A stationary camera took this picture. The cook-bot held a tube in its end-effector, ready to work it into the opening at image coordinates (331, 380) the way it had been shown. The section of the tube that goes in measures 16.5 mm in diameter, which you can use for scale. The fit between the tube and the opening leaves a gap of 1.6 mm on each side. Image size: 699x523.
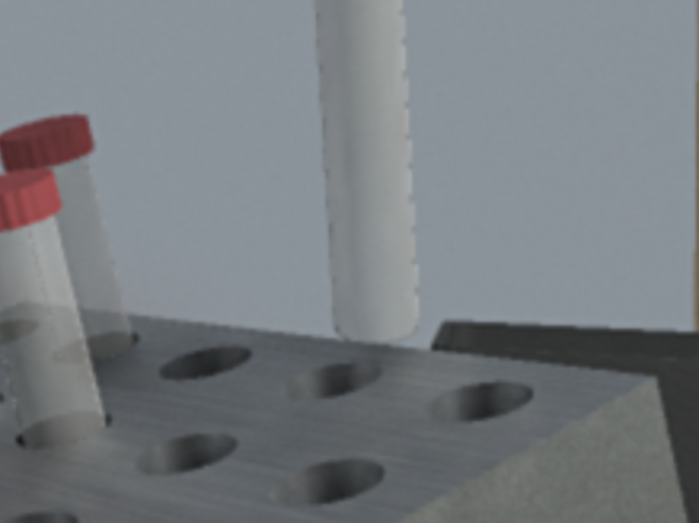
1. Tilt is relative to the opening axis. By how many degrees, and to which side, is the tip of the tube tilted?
9° to the left
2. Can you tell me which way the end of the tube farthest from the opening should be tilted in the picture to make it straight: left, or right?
Left
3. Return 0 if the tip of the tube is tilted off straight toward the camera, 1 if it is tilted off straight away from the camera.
1
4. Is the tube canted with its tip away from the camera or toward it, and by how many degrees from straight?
Tip away from the camera, 5°
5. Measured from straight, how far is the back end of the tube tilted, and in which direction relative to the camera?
5°, toward the camera
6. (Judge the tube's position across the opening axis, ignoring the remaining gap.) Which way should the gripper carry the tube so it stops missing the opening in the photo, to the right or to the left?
It should carry it to the left.
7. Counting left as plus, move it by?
11 mm
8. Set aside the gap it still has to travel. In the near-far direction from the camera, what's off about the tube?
It's too far from the camera.
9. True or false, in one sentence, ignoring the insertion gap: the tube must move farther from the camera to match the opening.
False, it must not move farther from the camera.
